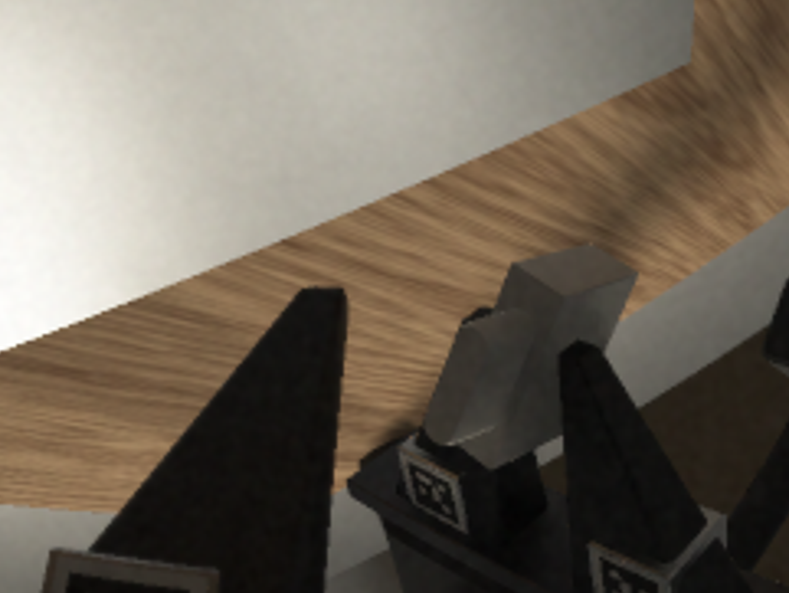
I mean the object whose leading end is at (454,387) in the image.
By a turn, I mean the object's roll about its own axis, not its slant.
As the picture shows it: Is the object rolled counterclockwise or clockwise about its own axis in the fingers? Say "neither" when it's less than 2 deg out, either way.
Clockwise
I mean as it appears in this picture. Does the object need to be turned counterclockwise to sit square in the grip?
Yes
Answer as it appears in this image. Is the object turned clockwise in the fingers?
Yes
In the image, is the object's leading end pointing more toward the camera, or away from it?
Toward
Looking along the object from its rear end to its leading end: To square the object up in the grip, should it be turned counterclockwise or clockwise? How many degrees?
16 deg clockwise
